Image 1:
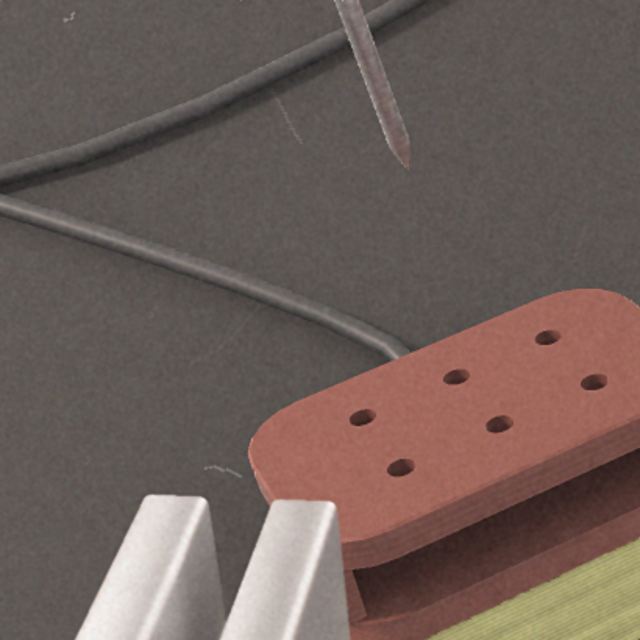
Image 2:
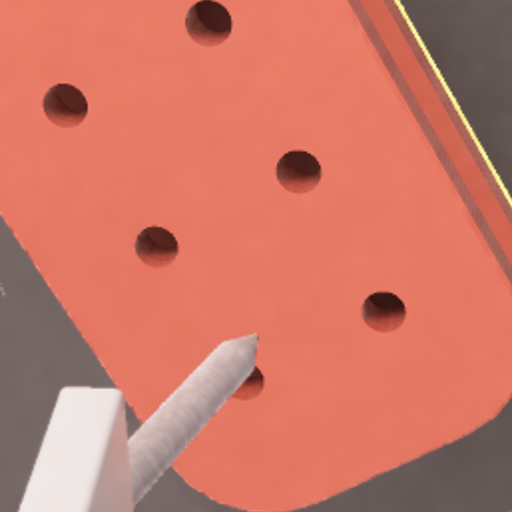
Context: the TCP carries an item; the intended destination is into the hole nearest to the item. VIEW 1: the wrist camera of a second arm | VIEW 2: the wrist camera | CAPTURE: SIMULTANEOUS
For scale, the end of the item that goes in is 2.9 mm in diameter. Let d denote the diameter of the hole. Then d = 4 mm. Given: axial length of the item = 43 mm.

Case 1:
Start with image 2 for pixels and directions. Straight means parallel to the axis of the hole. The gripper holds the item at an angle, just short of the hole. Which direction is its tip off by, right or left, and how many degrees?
Right, 11 degrees
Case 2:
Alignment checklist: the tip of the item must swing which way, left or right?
left
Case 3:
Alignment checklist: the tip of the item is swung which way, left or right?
right
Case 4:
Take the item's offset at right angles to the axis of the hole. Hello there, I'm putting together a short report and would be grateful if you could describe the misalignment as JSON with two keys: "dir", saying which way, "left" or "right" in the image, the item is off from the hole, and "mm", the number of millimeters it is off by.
{"dir": "right", "mm": 1}
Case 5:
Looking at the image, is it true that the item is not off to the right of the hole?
No
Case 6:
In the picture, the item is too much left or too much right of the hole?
Too much right
